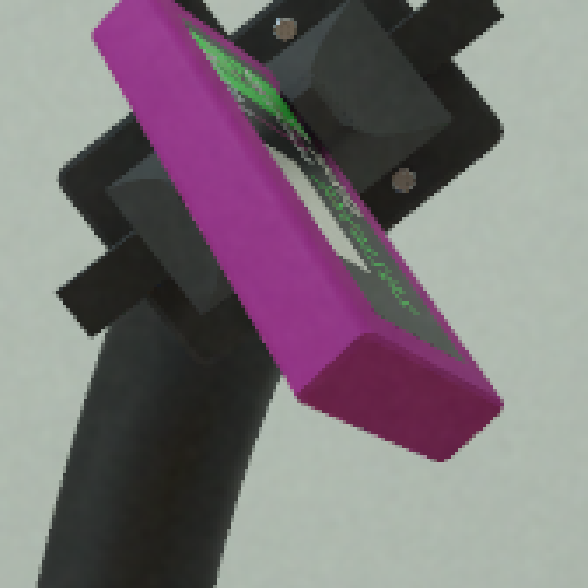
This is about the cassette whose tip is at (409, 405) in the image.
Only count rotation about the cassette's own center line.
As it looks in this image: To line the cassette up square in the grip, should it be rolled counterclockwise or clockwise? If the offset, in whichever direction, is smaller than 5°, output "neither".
clockwise
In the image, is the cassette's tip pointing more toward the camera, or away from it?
toward
